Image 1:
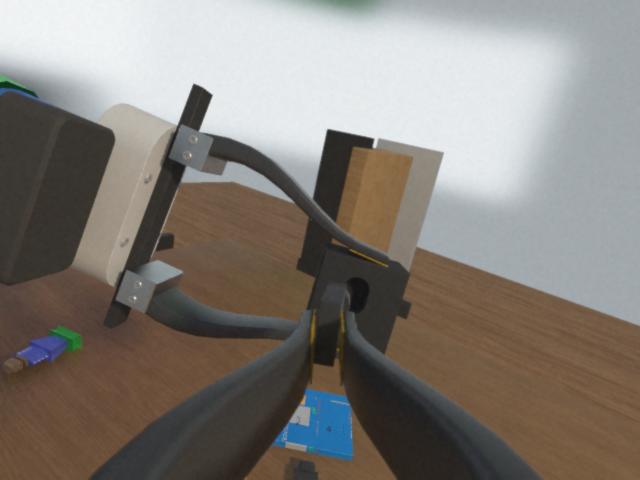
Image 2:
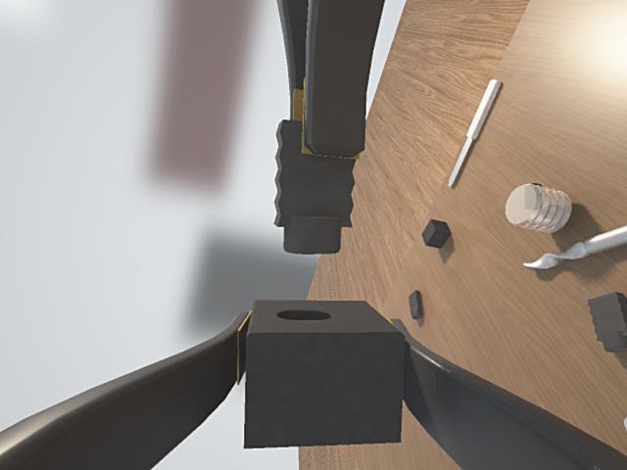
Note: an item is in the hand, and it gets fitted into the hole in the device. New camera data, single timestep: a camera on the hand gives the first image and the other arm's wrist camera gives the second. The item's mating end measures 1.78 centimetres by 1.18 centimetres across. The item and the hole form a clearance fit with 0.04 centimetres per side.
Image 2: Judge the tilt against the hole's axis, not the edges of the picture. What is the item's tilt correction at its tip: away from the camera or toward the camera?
The tip needs 6° toward the camera.

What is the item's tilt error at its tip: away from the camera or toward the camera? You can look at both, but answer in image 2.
The tip is off by 6° away from the camera.

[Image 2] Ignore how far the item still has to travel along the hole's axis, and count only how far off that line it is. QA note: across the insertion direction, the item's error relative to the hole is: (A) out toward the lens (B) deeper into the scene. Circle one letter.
A

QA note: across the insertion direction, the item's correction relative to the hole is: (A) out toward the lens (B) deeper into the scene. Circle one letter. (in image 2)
B

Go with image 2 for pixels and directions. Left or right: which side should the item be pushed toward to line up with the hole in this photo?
left

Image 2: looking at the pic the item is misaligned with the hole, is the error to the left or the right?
to the right
